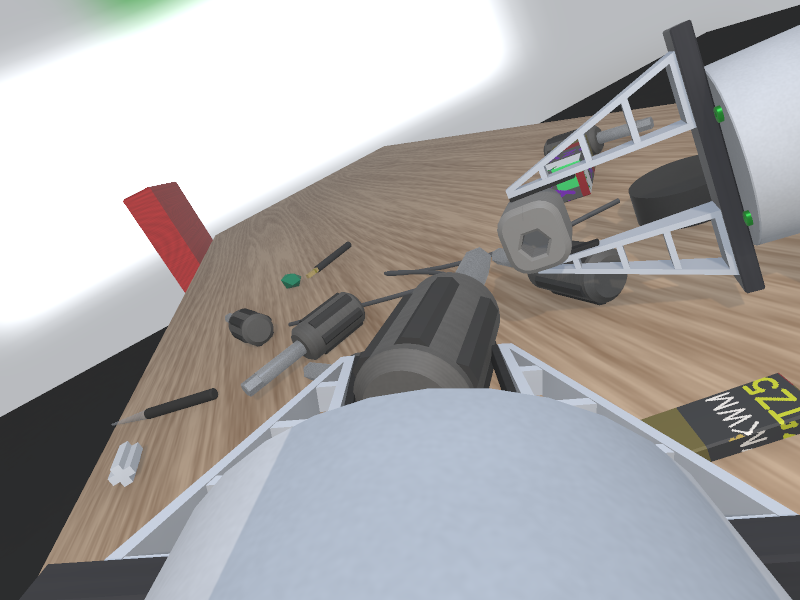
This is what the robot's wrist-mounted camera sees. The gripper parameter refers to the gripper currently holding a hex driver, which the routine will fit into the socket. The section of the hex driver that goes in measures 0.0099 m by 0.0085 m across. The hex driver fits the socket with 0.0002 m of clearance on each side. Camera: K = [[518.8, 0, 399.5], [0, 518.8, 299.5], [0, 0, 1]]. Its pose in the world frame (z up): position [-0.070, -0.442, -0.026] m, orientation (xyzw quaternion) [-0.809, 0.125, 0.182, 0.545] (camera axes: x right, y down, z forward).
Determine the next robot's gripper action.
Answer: Shift the hex driver 0.0163 m right and 0.0071 m towards the camera. Then slide it straight in.
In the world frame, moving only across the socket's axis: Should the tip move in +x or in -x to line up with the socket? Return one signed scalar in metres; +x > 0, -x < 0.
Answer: 0.0162
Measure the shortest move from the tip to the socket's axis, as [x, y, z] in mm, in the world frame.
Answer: [16.2, -5.4, -5.0]
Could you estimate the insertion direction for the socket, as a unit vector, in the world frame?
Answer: [0.29, 0.95, -0.09]
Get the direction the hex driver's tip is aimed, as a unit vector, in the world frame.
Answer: [0.27, 0.96, -0.09]
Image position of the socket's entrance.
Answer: [534, 245]
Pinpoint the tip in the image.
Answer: [478, 260]
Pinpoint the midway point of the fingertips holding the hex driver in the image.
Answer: [426, 357]
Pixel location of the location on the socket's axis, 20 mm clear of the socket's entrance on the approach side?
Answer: [529, 264]
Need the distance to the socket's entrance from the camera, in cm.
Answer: 19.2 cm
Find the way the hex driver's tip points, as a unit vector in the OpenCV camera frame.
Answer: [0.28, -0.39, 0.88]
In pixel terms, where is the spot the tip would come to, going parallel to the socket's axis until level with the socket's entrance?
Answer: [484, 247]
